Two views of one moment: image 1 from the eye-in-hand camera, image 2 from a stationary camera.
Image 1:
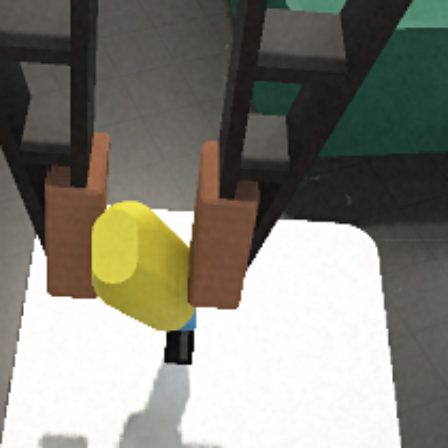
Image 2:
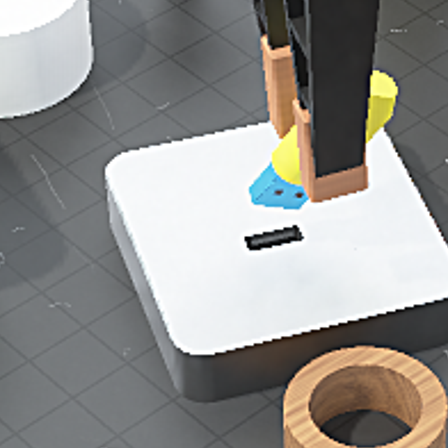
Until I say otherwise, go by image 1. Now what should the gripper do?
Swing the held connector's top 13° right and 29° away from the camera, pivoting on its lower end. Then slide it straight in.
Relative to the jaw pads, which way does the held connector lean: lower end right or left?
Right
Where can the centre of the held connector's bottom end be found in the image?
(183, 295)
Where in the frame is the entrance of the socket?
(179, 334)
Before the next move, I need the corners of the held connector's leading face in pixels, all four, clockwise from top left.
(170, 261), (195, 260), (196, 330), (170, 331)
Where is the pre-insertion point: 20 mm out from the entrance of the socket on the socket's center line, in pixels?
(188, 266)
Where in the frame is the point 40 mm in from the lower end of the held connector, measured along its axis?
(120, 250)
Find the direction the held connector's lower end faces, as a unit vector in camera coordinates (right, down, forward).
[0.22, 0.27, 0.94]
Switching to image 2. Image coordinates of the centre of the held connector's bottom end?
(273, 199)
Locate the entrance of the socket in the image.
(273, 238)
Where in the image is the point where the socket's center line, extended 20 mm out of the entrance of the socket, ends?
(272, 170)
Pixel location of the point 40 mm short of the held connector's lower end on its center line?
(369, 91)
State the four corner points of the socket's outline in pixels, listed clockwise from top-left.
(242, 237), (297, 224), (305, 239), (249, 252)
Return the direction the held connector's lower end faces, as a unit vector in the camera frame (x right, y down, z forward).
[-0.56, 0.53, 0.64]
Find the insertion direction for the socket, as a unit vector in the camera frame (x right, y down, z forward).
[-0.05, 0.71, 0.70]
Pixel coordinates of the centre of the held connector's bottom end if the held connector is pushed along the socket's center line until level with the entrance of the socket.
(274, 239)
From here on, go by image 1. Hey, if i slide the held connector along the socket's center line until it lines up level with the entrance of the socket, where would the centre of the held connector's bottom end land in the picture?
(178, 334)
